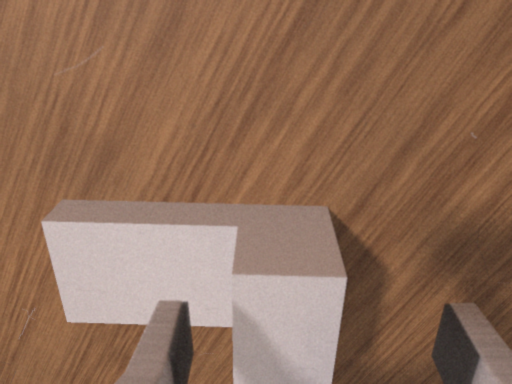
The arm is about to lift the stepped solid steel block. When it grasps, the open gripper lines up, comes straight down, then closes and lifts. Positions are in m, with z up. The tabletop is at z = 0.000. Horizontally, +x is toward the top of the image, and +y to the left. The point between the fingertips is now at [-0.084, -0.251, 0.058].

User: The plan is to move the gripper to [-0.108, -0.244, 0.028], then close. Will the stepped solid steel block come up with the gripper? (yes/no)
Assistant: yes

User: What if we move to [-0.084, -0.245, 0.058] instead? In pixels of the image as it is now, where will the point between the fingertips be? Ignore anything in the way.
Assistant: [289, 327]

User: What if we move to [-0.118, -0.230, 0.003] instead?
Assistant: [248, 290]

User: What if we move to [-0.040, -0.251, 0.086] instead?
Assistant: [345, 258]

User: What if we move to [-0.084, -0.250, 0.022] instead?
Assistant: [299, 253]

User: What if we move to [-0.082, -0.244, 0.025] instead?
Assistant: [283, 252]

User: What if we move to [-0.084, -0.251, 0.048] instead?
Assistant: [306, 302]

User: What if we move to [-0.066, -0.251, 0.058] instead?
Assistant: [317, 276]
